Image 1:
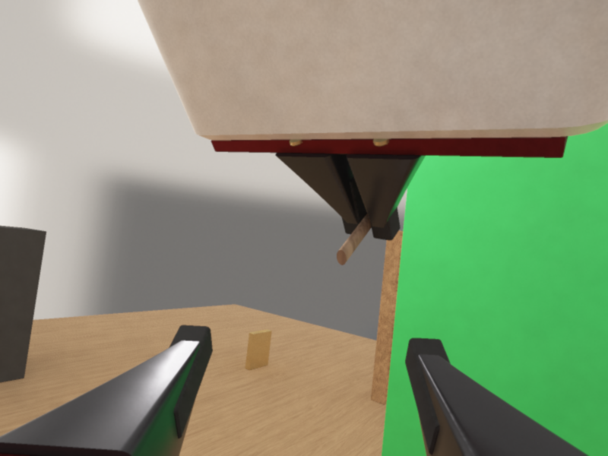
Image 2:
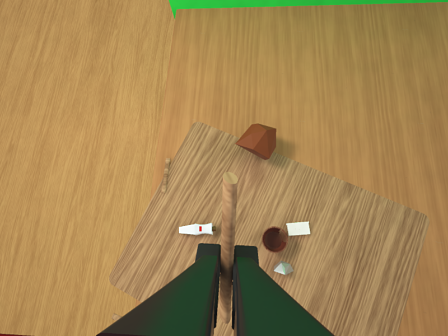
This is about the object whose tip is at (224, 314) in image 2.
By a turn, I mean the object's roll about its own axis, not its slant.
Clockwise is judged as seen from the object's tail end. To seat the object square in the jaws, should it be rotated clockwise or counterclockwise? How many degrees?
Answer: 16° clockwise
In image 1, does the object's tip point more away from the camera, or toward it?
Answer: toward
